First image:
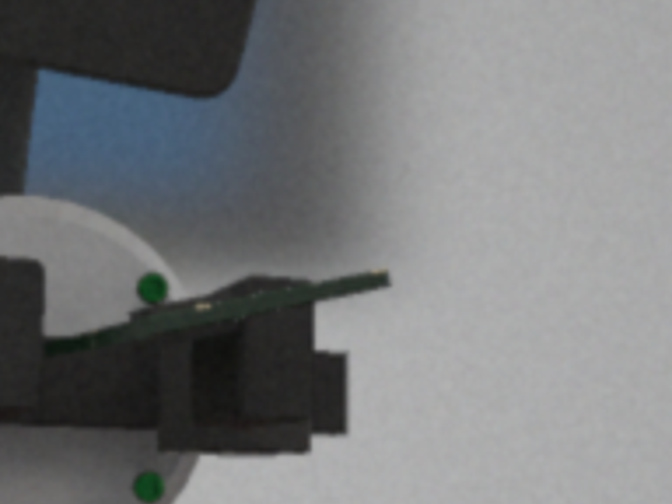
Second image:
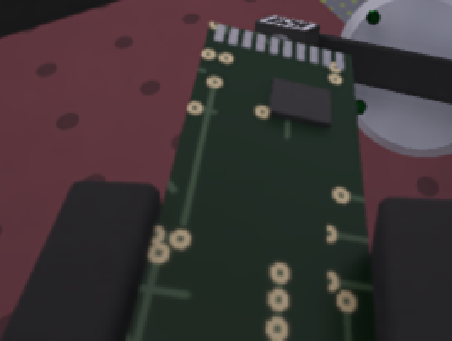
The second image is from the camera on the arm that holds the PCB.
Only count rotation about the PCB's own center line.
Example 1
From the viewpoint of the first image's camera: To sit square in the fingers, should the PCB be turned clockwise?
Yes
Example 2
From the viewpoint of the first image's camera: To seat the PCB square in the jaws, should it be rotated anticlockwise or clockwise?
Clockwise
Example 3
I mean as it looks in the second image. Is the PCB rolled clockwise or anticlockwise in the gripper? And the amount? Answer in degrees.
14° clockwise
